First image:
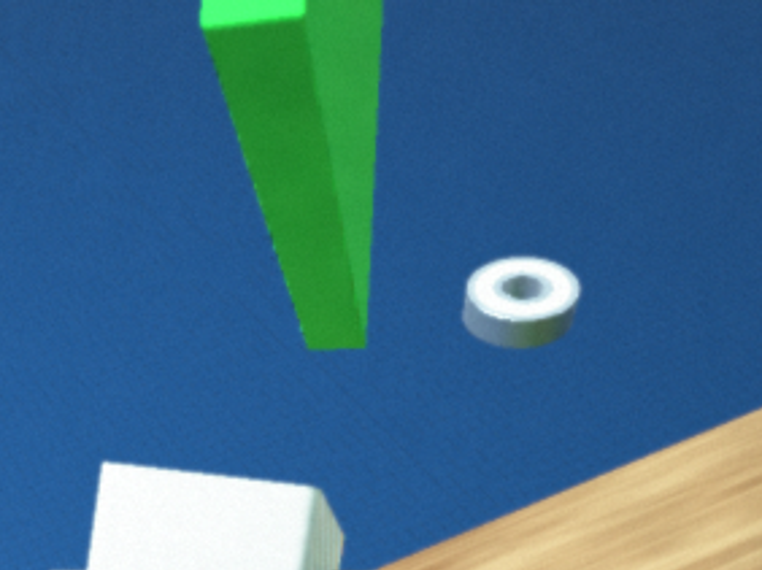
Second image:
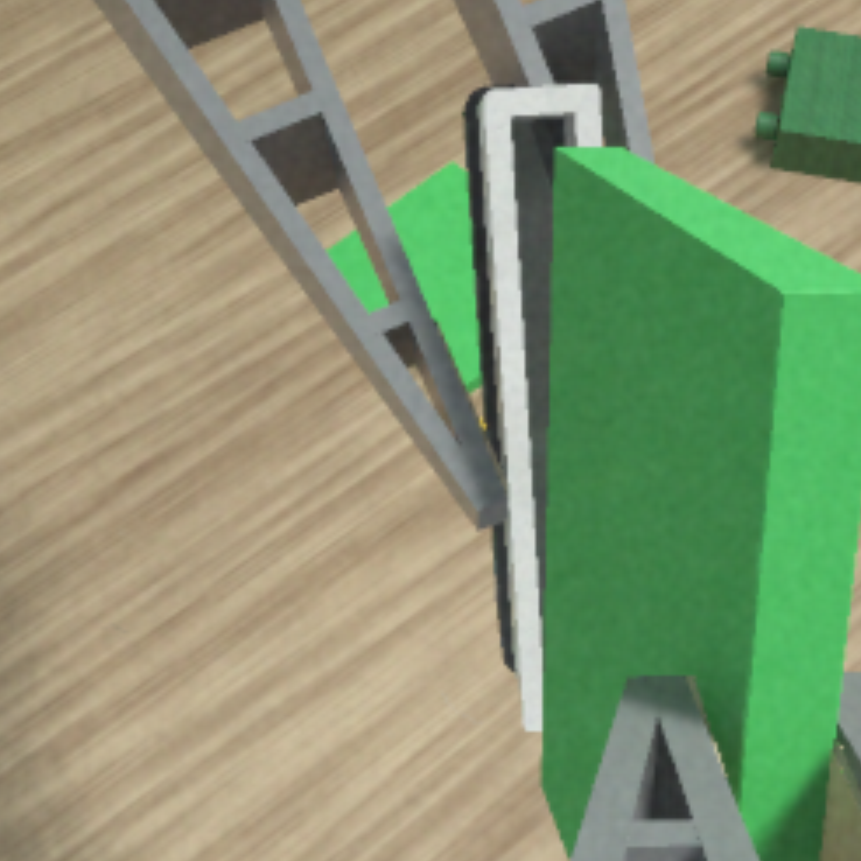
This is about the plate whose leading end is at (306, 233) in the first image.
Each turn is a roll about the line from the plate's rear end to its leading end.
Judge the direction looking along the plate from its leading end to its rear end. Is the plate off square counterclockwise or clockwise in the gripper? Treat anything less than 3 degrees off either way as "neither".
neither
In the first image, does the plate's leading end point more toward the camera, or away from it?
toward
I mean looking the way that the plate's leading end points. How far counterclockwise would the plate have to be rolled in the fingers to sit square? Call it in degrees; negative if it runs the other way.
1
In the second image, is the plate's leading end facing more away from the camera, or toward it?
away
